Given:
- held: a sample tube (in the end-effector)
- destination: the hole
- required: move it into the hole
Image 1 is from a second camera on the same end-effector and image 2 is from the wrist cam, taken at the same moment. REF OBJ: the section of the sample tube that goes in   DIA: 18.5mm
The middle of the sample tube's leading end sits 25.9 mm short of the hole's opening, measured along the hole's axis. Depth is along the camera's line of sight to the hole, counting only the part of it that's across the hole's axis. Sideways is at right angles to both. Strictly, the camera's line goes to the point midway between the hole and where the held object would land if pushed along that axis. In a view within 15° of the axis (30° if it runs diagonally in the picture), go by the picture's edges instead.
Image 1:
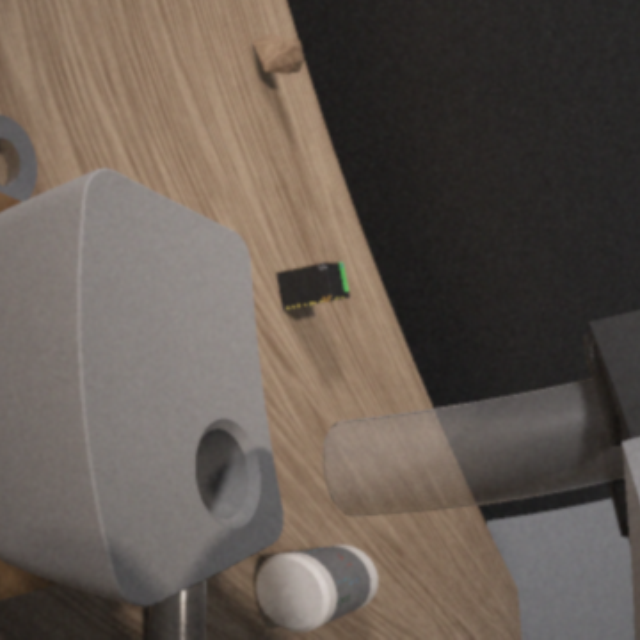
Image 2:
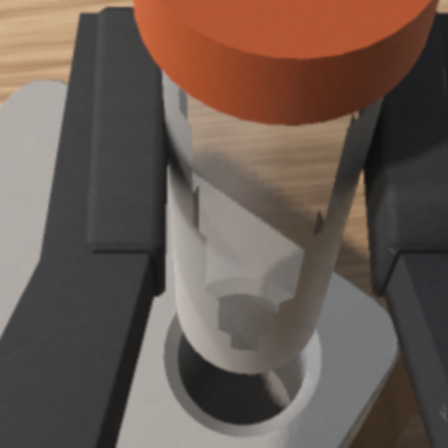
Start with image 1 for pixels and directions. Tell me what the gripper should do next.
It's lined up and straight, so slide it straight in.
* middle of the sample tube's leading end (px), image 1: [342, 469]
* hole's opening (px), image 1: [230, 473]
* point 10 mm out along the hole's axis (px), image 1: [270, 472]
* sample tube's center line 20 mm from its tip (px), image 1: [446, 458]
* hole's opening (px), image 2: [242, 354]
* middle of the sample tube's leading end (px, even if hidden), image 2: [248, 302]
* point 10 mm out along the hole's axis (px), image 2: [244, 335]
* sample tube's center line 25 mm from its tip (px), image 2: [255, 236]
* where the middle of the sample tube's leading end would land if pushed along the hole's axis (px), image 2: [242, 354]
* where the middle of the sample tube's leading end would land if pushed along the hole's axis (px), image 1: [230, 473]
